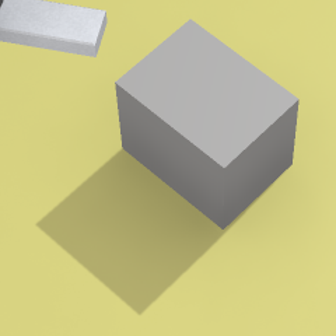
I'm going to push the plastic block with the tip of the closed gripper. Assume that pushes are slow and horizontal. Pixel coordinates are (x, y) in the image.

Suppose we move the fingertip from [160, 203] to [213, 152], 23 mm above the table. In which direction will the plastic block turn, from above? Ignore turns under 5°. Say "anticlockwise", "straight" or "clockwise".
anticlockwise
